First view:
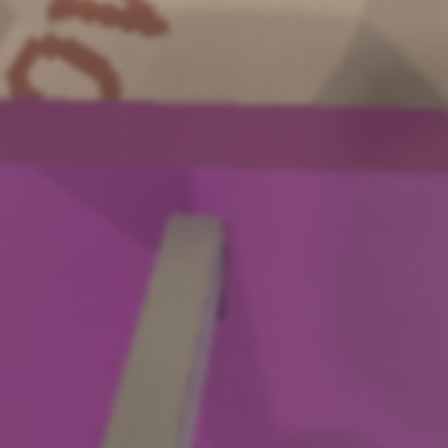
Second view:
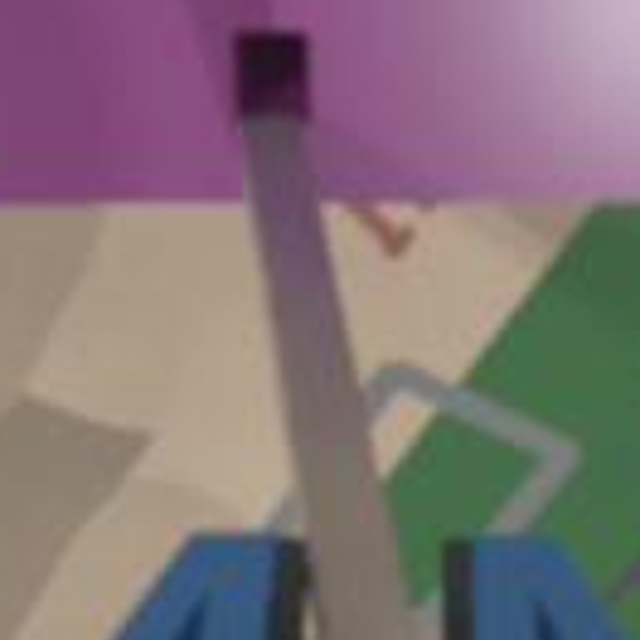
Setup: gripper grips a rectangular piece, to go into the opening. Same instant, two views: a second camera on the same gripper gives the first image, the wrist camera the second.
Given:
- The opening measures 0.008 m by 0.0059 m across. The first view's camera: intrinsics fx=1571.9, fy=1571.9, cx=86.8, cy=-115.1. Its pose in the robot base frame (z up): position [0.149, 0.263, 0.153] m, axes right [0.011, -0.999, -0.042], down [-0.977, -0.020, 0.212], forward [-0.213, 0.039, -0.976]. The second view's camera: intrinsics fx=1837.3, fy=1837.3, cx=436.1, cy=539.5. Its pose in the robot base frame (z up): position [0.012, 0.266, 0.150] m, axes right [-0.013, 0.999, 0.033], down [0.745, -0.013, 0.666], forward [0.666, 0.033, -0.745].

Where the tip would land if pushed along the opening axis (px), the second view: (273, 133)
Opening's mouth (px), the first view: (191, 281)
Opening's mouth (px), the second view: (272, 79)
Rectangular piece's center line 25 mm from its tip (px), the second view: (306, 336)
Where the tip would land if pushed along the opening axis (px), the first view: (194, 234)
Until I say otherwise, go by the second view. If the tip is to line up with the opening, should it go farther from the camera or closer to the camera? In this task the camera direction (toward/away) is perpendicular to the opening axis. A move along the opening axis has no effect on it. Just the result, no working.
Closer
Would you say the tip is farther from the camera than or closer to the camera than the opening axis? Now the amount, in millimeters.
5 mm farther
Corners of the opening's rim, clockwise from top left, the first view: (161, 240), (224, 242), (222, 322), (159, 320)
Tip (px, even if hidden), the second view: (271, 154)
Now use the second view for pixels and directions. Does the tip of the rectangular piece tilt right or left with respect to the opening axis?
Left
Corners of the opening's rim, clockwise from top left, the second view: (231, 32), (307, 32), (311, 125), (238, 125)
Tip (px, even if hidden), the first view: (195, 249)
